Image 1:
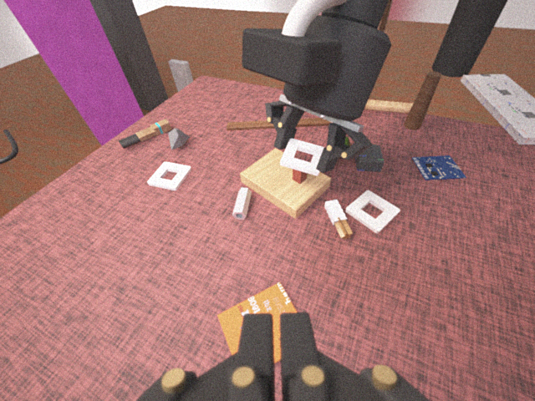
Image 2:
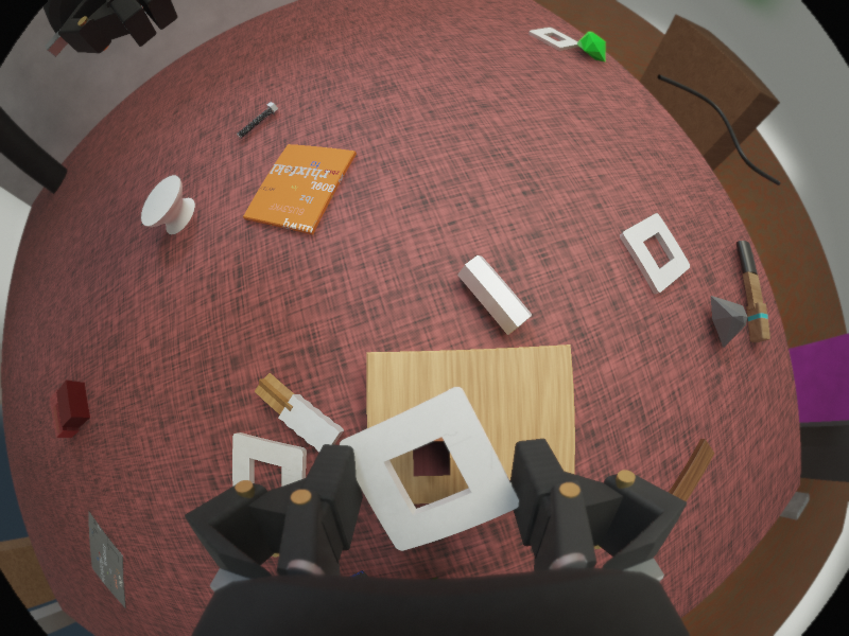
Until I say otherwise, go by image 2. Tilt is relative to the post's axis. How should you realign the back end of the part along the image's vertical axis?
Tilt it up
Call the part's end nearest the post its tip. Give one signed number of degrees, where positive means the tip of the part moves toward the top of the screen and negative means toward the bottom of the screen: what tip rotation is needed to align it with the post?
-3
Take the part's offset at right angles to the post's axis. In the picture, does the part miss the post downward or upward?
It misses downward in the picture.
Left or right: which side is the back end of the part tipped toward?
Left
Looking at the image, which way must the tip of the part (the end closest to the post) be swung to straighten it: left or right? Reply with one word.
left
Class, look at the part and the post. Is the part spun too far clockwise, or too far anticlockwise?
anticlockwise
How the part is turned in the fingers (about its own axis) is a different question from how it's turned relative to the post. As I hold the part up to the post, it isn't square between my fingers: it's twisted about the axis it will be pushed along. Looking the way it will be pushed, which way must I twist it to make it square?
Clockwise
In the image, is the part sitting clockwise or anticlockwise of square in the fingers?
anticlockwise
